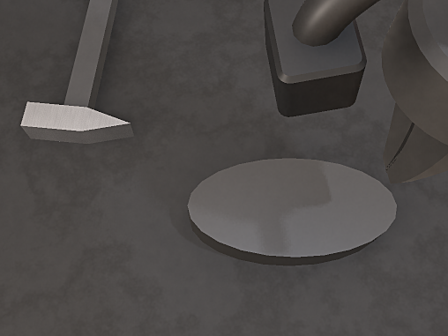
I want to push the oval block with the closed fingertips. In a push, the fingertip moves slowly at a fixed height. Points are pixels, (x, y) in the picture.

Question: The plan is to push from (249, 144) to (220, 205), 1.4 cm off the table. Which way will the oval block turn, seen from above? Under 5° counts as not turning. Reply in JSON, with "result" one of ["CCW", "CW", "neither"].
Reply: {"result": "CCW"}
